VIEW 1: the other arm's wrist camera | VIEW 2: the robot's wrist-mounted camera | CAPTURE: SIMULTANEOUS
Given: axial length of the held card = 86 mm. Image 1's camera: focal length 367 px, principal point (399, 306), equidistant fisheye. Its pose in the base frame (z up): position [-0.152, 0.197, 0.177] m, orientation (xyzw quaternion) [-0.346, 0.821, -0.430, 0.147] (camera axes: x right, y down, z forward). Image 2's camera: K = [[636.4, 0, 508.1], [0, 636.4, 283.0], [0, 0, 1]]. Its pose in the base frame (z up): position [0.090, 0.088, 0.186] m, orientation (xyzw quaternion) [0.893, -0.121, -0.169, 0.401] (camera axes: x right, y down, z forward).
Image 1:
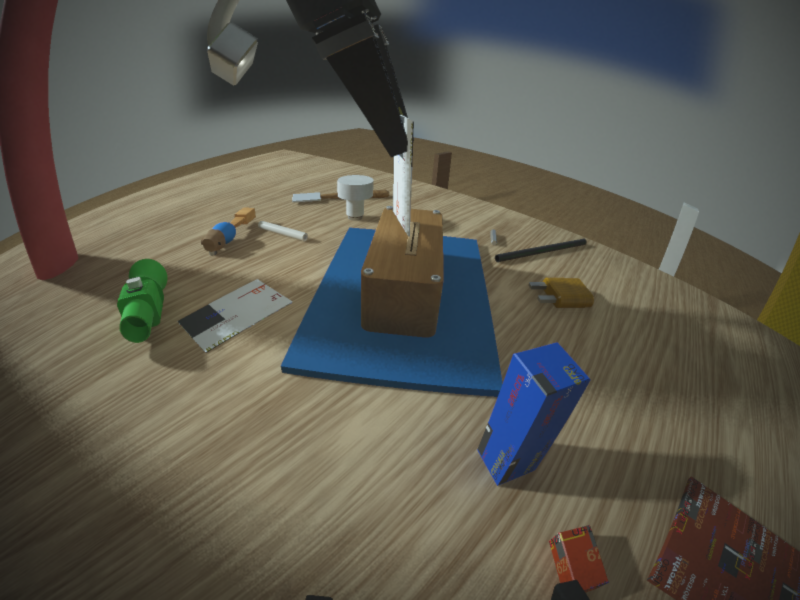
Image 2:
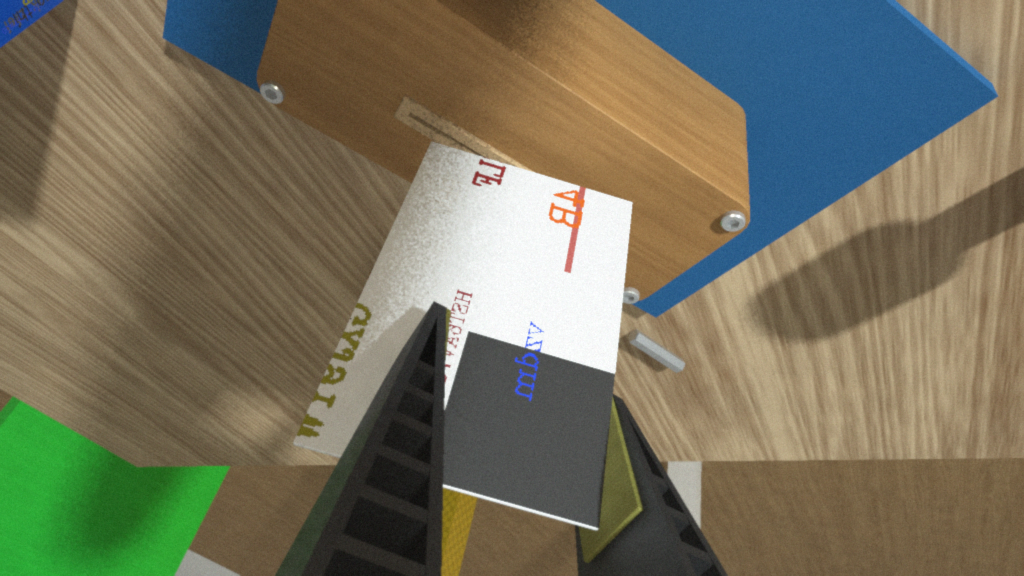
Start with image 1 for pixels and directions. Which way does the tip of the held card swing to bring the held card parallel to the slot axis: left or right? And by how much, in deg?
2° left
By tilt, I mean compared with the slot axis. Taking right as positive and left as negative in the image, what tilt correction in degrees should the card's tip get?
-2°
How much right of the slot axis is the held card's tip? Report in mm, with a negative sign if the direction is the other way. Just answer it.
-10.7
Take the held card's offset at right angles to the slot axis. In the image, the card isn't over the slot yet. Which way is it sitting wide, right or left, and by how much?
Left, 10.7 mm
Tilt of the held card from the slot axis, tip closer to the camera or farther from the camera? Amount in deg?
0°
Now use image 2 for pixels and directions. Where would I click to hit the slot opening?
(497, 166)
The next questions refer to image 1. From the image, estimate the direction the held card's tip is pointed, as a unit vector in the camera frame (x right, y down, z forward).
[-0.02, 0.81, 0.59]
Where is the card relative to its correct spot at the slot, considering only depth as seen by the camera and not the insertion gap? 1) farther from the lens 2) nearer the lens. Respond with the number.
1
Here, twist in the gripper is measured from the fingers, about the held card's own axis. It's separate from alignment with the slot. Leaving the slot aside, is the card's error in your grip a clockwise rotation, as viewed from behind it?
No
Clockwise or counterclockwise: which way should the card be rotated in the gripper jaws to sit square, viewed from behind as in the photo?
Clockwise
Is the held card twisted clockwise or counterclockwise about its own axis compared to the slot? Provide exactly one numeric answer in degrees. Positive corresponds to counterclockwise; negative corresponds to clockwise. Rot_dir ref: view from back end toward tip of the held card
+18
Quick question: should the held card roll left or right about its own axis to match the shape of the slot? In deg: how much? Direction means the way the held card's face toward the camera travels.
18° left
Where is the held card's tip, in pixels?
(400, 223)
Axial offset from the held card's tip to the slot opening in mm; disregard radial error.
7.8 mm
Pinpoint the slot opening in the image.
(413, 236)
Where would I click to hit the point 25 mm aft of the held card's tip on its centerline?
(401, 193)
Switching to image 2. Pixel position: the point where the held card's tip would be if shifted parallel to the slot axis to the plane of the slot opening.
(537, 153)
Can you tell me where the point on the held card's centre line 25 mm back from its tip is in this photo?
(514, 239)
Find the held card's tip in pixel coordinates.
(532, 172)
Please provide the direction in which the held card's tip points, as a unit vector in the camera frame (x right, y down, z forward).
[0.19, -0.74, 0.65]
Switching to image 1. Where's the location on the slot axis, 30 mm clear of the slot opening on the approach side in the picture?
(416, 201)
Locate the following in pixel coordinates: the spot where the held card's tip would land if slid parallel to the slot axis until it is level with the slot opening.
(400, 231)
